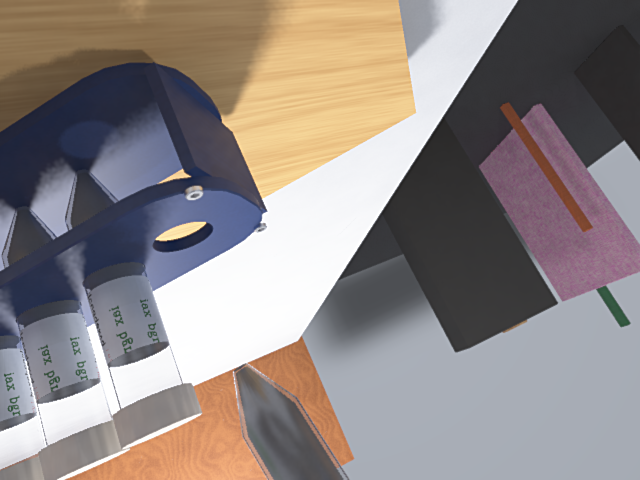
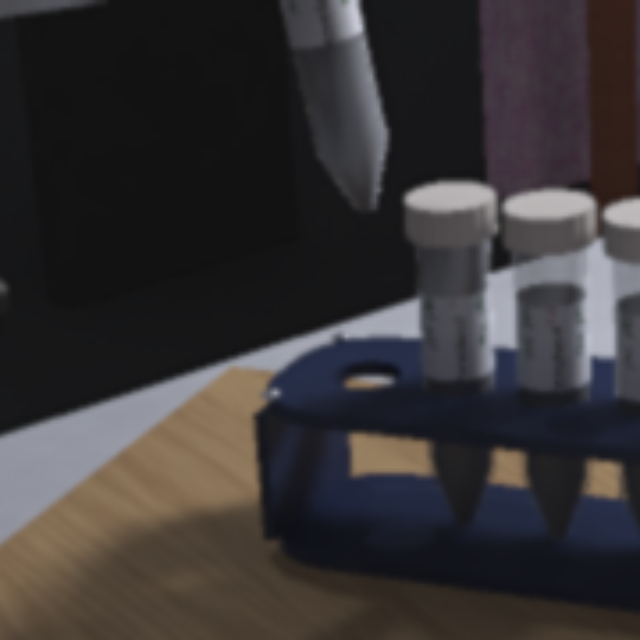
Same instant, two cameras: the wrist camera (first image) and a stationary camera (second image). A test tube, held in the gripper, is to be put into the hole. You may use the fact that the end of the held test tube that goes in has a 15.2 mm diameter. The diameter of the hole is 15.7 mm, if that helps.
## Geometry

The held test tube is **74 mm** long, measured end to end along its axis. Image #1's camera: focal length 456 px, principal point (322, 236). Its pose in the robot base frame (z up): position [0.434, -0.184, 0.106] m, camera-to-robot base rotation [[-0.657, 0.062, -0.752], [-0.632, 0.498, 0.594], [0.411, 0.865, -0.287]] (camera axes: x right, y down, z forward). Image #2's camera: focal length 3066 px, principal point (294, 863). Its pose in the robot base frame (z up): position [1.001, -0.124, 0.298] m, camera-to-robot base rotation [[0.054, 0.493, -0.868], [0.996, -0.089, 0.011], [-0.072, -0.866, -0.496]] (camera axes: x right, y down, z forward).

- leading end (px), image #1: (239, 367)
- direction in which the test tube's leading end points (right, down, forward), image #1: [-0.57, -0.76, 0.29]
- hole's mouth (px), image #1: (183, 237)
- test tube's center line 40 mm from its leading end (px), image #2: (323, 22)
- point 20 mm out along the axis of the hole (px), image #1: (210, 308)
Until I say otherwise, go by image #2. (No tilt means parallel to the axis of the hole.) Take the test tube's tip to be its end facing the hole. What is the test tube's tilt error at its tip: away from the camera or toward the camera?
The tip is off by 5.9° toward the camera.
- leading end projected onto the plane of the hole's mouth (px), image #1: (192, 241)
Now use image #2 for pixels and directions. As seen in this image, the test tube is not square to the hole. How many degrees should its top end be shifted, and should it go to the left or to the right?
9.3 degrees, to the right
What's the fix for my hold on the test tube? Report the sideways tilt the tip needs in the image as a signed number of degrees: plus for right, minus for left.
-9.3°
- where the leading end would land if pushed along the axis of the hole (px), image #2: (376, 367)
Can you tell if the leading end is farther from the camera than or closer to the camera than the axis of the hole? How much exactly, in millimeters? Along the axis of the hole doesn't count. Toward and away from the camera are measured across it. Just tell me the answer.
farther, 4 mm
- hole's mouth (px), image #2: (365, 374)
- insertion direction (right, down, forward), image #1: [-0.41, -0.87, 0.29]
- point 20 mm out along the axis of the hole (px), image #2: (360, 286)
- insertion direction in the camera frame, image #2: [0.07, 0.87, 0.50]
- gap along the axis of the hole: 36 mm
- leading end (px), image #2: (366, 209)
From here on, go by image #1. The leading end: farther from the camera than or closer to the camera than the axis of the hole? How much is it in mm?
farther, 4 mm
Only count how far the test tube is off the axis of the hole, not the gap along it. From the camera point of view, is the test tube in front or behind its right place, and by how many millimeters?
Behind, 4 mm
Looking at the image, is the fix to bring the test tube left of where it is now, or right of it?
The fix is to bring it left.
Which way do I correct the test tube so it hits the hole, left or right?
left
